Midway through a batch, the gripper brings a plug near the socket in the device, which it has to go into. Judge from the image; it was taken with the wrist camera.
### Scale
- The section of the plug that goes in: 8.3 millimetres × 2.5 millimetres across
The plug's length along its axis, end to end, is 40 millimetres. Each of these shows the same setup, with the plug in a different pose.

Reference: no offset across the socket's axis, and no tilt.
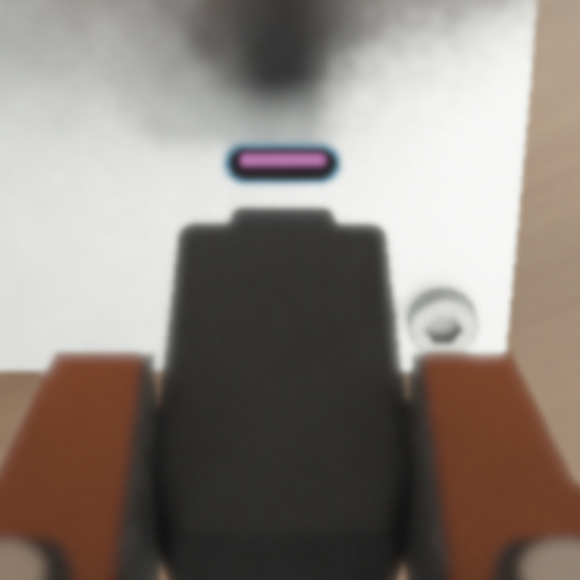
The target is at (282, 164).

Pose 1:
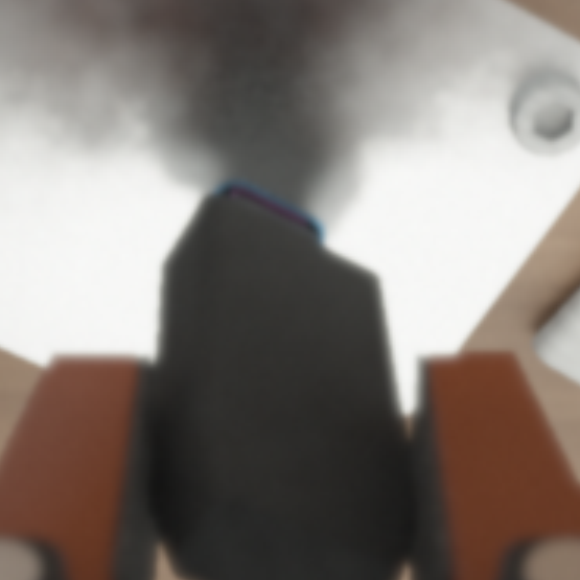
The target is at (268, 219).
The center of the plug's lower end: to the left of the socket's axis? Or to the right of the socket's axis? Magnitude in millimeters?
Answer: 0 mm
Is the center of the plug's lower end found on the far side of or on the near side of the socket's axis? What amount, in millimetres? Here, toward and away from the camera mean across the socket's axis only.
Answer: 0 mm
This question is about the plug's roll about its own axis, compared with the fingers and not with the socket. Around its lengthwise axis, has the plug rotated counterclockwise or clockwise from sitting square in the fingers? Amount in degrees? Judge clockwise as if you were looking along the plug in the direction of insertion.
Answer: 30 degrees clockwise
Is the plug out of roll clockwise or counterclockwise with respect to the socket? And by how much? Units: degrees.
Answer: 0 degrees
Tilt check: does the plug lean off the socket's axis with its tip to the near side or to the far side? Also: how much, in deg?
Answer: 0 degrees
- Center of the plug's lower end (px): (269, 224)
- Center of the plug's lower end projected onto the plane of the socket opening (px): (268, 218)
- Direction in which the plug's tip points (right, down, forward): [-0.03, -0.53, 0.85]

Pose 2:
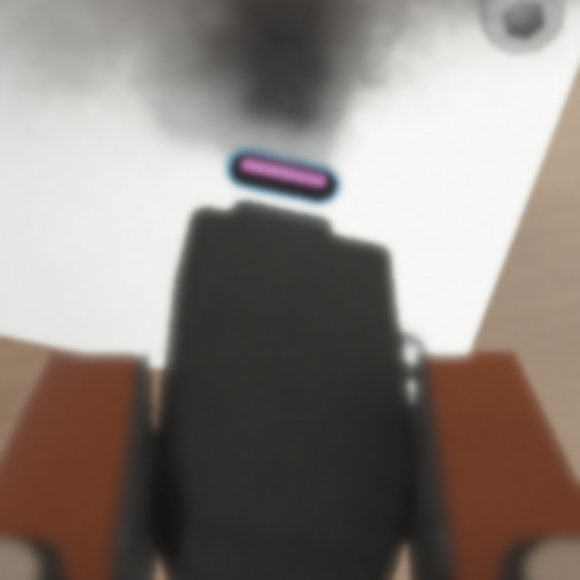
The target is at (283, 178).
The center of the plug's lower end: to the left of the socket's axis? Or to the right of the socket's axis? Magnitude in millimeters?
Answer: 0 mm
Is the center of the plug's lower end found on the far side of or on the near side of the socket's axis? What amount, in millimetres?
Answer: 0 mm
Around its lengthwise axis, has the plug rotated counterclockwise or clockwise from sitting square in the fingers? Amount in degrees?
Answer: 14 degrees clockwise
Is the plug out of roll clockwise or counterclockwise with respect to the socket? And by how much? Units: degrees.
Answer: 0 degrees
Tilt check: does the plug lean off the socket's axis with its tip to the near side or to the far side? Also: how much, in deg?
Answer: 0 degrees
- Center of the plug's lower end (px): (281, 218)
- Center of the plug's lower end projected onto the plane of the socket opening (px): (282, 177)
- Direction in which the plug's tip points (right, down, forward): [0.00, -0.55, 0.84]

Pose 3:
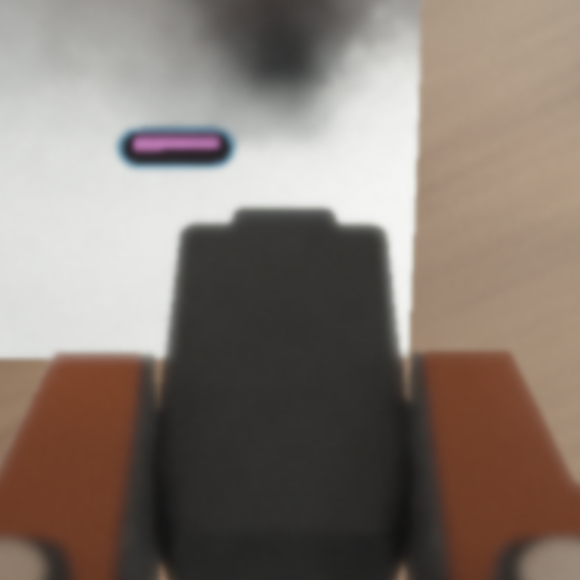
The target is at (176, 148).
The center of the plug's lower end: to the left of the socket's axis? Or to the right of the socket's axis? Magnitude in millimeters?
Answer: 9 mm right
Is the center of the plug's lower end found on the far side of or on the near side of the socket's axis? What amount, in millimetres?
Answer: 1 mm to the far side
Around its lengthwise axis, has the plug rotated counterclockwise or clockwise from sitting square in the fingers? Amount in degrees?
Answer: 0 degrees
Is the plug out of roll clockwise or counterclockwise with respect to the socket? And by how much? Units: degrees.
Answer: 0 degrees
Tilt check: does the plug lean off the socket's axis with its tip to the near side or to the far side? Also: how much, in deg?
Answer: 0 degrees
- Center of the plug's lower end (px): (284, 218)
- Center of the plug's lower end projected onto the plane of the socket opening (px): (284, 162)
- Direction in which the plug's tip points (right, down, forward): [0.00, -0.55, 0.84]

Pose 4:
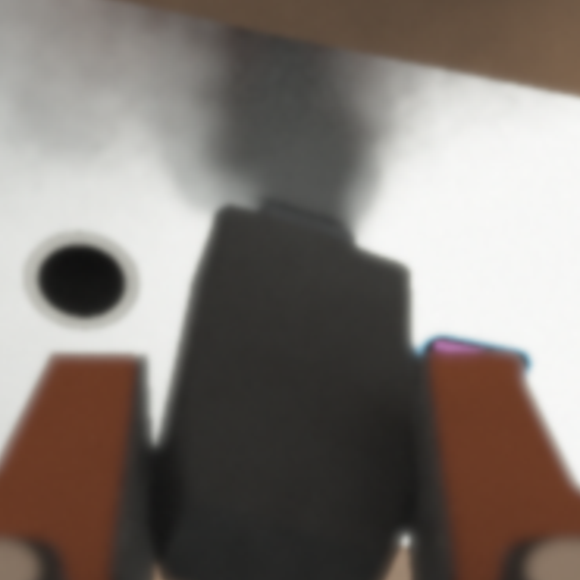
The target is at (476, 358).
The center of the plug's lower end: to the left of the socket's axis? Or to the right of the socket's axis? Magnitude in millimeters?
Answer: 12 mm left
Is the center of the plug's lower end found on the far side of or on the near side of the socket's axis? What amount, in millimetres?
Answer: 14 mm to the near side
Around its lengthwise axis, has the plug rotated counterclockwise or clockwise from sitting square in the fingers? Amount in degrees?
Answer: 19 degrees clockwise
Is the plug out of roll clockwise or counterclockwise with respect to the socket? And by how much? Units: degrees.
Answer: 6 degrees clockwise
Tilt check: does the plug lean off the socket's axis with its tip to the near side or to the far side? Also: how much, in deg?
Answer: 2 degrees to the far side
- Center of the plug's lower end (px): (305, 229)
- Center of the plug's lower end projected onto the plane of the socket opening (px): (305, 227)
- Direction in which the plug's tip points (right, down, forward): [0.06, -0.52, 0.86]

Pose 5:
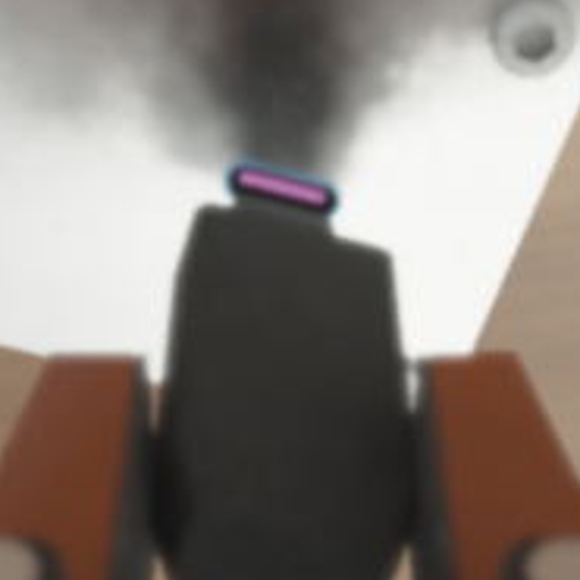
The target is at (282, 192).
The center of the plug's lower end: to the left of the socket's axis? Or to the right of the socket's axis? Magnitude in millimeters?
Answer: 0 mm
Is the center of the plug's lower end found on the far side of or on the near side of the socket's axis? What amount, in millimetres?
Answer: 0 mm
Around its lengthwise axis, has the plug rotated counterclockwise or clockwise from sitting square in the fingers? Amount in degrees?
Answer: 17 degrees clockwise
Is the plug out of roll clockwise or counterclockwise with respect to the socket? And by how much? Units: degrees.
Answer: 0 degrees
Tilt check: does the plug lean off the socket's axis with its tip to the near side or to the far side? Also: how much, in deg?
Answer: 0 degrees
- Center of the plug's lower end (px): (283, 218)
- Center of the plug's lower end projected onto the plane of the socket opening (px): (282, 192)
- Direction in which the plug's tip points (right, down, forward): [0.00, -0.55, 0.84]

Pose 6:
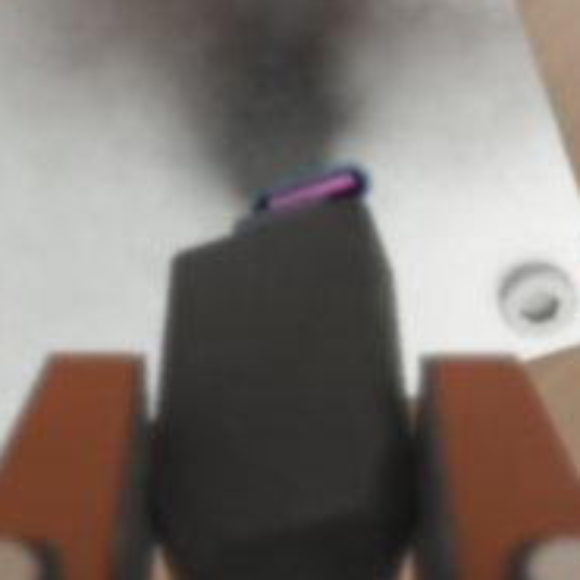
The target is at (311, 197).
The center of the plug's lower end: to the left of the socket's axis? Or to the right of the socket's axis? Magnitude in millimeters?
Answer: 2 mm left
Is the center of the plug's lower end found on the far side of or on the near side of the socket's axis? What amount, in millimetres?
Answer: 1 mm to the far side
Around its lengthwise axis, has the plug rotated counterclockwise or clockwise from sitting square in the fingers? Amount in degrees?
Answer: 20 degrees counterclockwise
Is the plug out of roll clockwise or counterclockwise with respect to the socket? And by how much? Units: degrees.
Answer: 2 degrees clockwise
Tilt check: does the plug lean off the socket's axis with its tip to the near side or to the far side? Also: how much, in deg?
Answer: 1 degree to the near side
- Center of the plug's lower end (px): (282, 218)
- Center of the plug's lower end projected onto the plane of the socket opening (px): (282, 204)
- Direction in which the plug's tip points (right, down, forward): [0.00, -0.55, 0.84]
